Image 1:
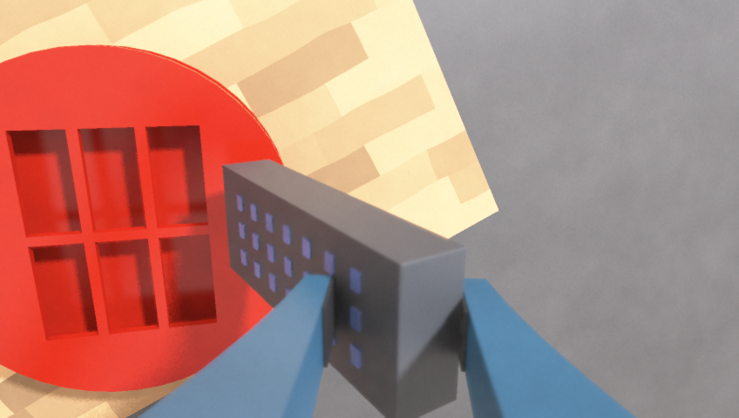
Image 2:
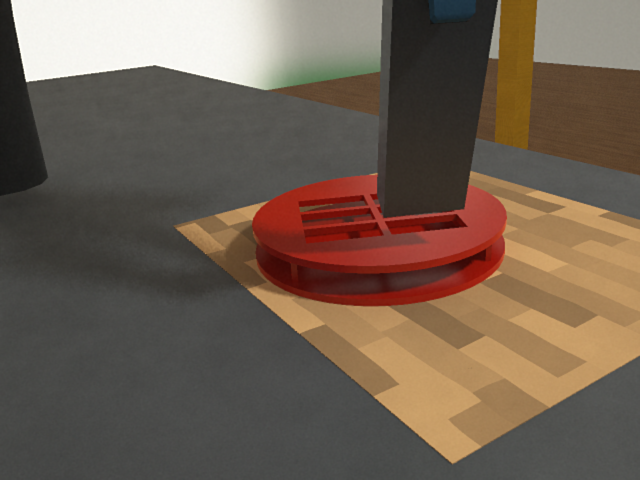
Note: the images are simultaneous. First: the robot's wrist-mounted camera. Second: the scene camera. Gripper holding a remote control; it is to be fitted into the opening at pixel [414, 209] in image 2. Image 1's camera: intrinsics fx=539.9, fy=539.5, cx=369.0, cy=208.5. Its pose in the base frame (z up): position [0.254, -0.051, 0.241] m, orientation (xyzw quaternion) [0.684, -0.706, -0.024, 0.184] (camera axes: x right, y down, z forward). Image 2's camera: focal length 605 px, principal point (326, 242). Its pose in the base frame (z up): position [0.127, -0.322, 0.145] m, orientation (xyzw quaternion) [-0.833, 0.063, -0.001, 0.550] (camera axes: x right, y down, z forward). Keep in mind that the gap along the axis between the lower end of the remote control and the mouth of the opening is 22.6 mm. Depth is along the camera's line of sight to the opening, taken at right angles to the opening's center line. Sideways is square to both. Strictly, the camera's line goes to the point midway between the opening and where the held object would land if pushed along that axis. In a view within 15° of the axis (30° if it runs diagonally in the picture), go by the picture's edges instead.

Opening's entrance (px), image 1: (113, 180)
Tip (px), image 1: (249, 213)
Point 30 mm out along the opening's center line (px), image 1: (93, 202)
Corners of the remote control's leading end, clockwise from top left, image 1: (221, 164), (268, 159), (273, 256), (229, 266)
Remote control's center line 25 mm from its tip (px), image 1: (277, 232)
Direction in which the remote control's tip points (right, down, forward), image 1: [-0.55, -0.25, 0.79]
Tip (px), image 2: (419, 202)
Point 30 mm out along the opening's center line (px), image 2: (414, 158)
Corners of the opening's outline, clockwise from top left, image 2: (376, 206), (444, 200), (454, 211), (383, 218)
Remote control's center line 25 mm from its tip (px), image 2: (423, 159)
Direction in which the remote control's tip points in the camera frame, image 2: [0.03, 0.72, 0.69]
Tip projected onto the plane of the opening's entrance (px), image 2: (420, 245)
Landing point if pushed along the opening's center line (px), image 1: (248, 197)
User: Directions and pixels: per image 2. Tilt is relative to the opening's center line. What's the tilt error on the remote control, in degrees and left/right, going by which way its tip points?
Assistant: 4° left
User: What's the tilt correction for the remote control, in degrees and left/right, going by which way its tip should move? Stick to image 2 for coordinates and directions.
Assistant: 4° right
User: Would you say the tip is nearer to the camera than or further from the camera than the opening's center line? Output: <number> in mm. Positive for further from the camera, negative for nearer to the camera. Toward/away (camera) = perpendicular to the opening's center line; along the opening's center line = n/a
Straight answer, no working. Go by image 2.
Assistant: -51.0
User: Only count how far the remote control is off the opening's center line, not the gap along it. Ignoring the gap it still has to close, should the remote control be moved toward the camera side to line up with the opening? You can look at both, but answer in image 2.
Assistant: No
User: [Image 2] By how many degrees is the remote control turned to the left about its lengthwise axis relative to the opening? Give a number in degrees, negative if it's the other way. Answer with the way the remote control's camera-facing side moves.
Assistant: 0
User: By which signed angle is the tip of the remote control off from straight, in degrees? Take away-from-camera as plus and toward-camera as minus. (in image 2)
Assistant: +20°
